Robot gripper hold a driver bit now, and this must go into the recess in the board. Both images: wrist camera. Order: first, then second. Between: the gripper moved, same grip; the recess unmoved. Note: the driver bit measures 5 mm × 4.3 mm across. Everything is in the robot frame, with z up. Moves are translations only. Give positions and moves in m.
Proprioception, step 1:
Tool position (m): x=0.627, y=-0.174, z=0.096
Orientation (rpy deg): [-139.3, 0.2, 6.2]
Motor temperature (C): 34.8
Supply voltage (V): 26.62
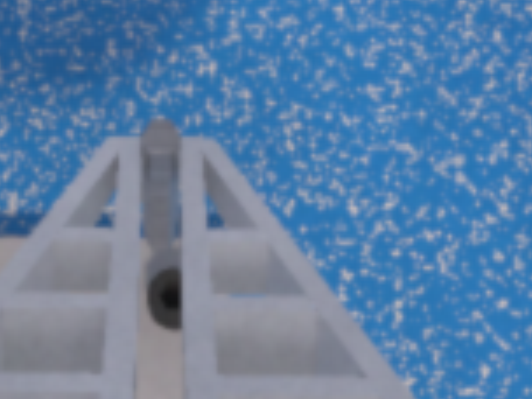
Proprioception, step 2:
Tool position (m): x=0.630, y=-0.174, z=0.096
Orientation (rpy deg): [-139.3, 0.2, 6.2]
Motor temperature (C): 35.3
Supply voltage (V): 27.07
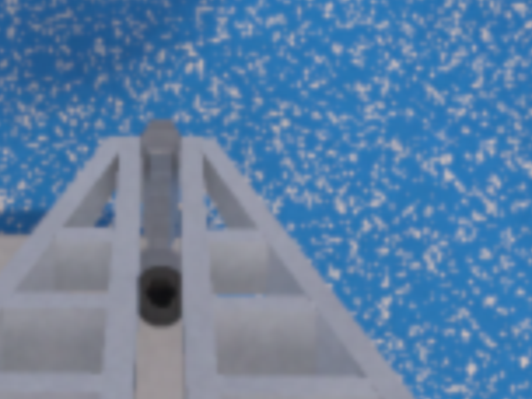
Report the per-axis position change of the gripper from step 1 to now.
x=0.003, y=0.000, z=0.000

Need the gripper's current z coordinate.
0.096

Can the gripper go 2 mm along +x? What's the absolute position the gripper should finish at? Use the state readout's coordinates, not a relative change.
x=0.632, y=-0.174, z=0.096
